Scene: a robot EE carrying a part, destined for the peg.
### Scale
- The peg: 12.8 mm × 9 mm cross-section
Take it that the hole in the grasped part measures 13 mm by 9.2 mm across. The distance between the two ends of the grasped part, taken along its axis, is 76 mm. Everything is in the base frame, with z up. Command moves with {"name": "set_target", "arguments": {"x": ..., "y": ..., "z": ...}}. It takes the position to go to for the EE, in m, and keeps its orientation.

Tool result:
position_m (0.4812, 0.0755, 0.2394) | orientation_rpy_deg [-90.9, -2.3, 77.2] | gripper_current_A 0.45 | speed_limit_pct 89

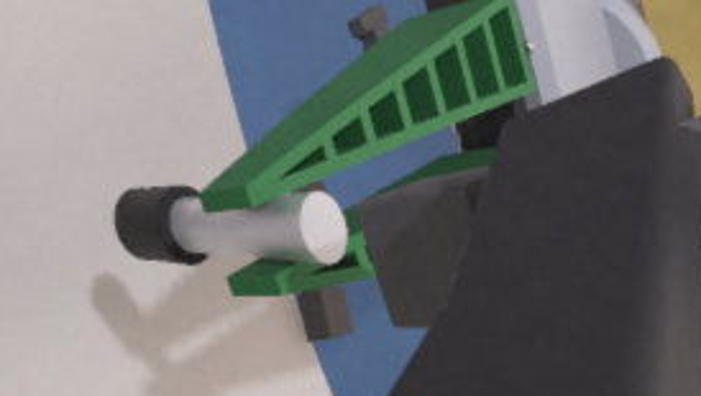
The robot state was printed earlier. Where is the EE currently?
(0.4812, 0.0755, 0.2394)
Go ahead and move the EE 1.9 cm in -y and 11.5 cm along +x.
{"name": "set_target", "arguments": {"x": 0.5962, "y": 0.0565, "z": 0.2394}}
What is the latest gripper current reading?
0.45 A
